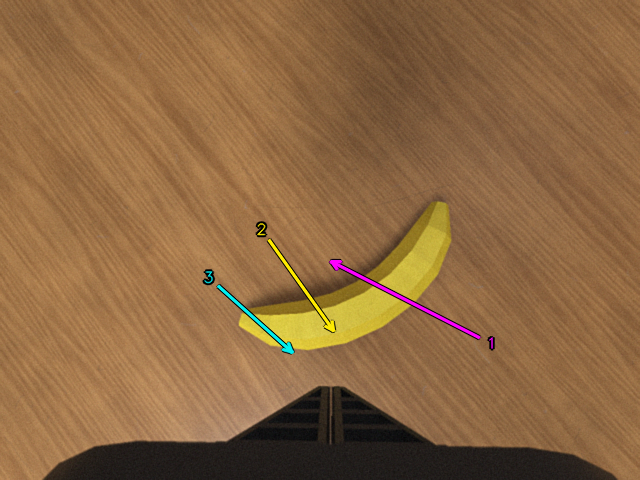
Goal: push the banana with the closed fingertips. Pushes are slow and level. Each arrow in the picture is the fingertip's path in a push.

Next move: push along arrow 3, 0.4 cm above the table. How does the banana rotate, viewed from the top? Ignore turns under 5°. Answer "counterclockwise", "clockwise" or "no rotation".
counterclockwise
